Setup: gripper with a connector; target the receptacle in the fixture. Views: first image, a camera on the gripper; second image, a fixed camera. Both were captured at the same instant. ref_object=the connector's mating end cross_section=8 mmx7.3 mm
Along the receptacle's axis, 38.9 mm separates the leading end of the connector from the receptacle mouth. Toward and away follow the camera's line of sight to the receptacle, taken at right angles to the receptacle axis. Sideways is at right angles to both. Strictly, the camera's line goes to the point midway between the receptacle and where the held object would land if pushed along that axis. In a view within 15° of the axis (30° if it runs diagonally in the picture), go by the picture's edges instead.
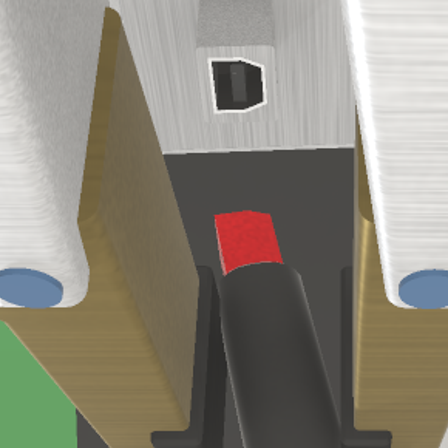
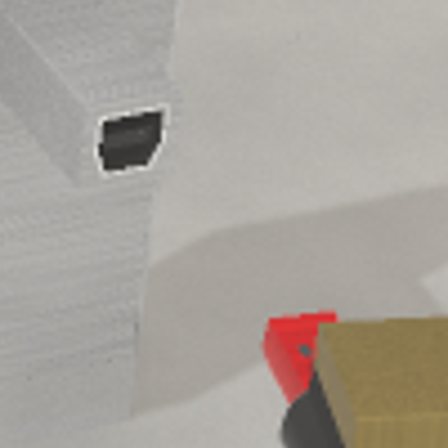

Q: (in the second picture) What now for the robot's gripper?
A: Swing the connector's rear end 11° right and 2° towards the camera, pivoting on its tip. Move the connector 0.6 mm towards the camera. Then push it straight in.
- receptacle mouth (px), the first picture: (238, 85)
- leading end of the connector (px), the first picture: (244, 232)
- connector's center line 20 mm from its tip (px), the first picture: (270, 345)
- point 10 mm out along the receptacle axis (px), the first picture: (238, 118)
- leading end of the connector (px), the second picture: (295, 336)
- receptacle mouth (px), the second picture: (130, 141)
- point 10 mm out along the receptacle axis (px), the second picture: (171, 188)
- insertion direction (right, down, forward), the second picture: [-0.35, -0.42, 0.84]
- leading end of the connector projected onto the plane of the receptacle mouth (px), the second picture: (129, 146)
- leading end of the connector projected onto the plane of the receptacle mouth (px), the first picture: (242, 85)

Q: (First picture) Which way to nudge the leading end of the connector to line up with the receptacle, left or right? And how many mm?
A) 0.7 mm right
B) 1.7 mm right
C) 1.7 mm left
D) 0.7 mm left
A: D

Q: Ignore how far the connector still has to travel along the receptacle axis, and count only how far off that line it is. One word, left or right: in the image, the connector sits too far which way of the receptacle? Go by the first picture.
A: right
